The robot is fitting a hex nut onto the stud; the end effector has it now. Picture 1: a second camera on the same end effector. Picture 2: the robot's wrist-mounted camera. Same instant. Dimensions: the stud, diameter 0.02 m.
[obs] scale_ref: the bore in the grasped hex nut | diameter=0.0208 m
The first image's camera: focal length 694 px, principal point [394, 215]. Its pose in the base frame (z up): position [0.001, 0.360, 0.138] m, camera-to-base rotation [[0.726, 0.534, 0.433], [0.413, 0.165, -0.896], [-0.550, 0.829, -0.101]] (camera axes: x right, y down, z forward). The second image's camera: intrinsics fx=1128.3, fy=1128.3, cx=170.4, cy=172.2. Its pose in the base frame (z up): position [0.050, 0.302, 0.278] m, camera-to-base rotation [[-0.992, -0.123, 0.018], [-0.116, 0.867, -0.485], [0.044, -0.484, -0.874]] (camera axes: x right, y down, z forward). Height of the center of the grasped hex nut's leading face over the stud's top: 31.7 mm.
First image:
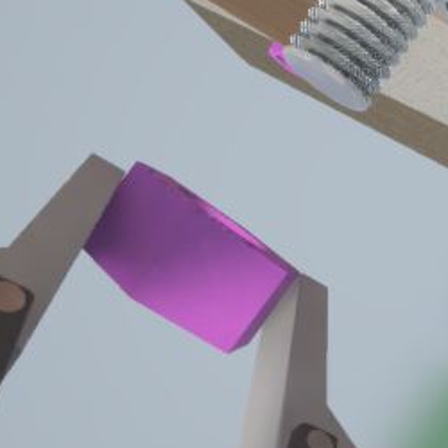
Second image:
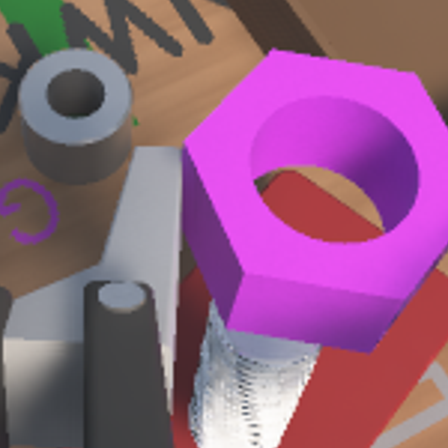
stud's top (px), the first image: [323, 82]
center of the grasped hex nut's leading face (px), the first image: [224, 220]
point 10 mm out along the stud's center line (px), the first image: [293, 125]
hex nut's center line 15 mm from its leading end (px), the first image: [174, 287]
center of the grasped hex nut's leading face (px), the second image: [308, 231]
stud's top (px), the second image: [272, 306]
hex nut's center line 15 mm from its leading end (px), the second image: [331, 175]
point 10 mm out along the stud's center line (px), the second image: [280, 281]
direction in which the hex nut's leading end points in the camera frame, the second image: [-0.08, 0.50, 0.86]
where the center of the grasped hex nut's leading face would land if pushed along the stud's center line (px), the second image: [278, 319]
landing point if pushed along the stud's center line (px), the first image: [322, 79]
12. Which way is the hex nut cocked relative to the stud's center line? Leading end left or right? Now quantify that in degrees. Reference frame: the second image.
left, 1.7 deg
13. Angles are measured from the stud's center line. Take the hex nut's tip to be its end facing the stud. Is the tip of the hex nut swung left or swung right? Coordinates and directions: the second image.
It's swung left.
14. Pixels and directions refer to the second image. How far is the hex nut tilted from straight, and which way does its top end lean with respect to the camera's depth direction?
2.1 degrees, top end away from the camera
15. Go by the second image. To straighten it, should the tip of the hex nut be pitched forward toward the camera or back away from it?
The tip should be pitched back away from the camera.
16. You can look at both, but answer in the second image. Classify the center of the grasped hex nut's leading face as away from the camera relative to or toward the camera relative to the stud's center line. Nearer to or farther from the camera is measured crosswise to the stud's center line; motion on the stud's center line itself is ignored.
toward
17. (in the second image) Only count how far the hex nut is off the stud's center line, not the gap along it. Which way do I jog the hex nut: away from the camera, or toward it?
away
